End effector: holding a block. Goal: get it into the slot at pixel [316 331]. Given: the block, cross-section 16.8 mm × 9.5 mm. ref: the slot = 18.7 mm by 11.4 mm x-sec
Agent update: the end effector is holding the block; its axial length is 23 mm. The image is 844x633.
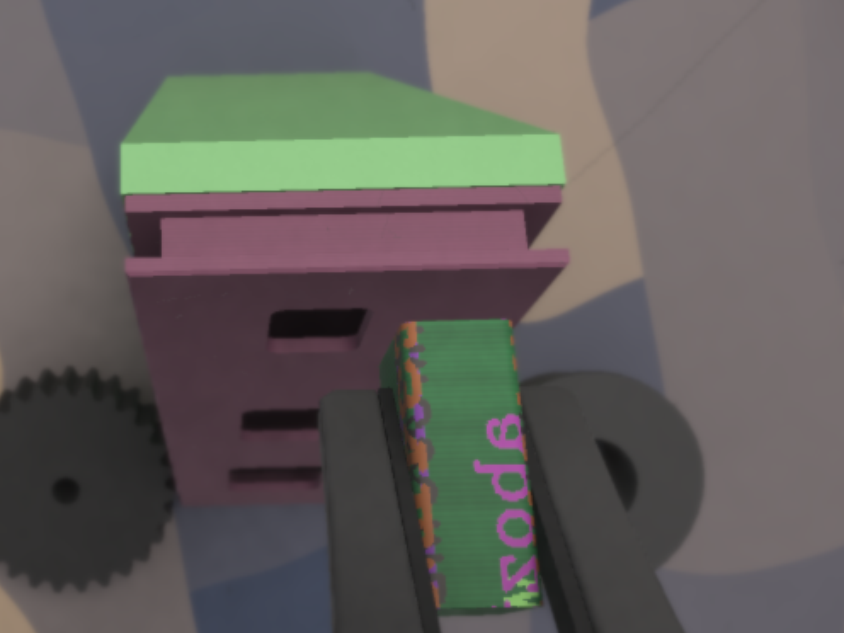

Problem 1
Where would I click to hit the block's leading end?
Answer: (441,345)

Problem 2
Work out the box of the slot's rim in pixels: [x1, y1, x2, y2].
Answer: [265, 307, 375, 353]

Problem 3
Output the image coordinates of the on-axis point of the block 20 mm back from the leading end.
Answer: (461,573)

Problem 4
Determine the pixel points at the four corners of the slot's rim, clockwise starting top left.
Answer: (271,310), (375,307), (357,351), (265,353)

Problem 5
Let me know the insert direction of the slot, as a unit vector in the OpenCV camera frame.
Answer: [-0.02, -0.94, 0.34]

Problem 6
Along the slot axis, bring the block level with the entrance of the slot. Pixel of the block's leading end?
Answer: (432,245)

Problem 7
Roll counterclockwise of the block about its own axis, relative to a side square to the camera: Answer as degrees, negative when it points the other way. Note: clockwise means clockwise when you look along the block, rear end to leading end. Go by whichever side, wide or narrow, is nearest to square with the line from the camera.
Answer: -11.0

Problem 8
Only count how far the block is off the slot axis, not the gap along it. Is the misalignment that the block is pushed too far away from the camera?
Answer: No

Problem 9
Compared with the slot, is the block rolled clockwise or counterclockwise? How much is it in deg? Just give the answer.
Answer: 0.0°

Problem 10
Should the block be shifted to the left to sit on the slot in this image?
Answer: Yes
